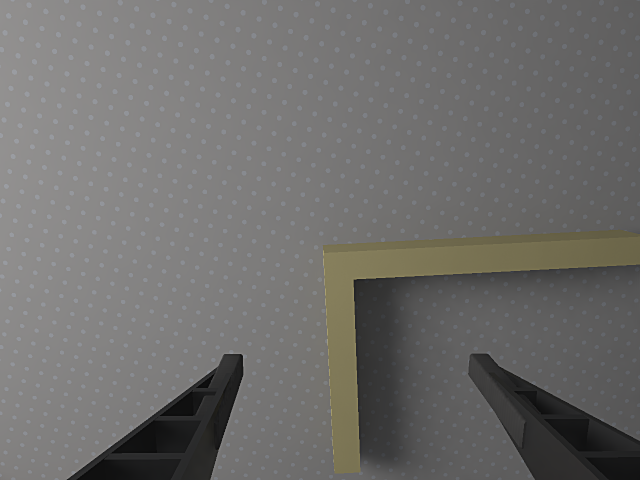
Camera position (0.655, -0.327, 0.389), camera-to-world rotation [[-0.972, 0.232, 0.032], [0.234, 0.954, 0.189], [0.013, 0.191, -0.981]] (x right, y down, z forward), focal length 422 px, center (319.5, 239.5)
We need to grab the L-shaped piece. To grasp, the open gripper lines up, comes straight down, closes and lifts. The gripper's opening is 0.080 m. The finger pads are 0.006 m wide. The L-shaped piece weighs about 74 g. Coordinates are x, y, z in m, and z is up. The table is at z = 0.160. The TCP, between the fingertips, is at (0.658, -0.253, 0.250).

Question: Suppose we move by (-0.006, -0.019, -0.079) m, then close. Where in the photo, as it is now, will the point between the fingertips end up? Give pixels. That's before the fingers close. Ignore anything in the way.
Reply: (345, 258)

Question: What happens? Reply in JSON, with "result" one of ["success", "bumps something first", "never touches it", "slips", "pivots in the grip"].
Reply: {"result": "bumps something first"}

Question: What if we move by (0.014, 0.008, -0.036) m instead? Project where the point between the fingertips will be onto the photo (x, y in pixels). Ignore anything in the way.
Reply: (321, 348)

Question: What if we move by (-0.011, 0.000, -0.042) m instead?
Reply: (371, 314)
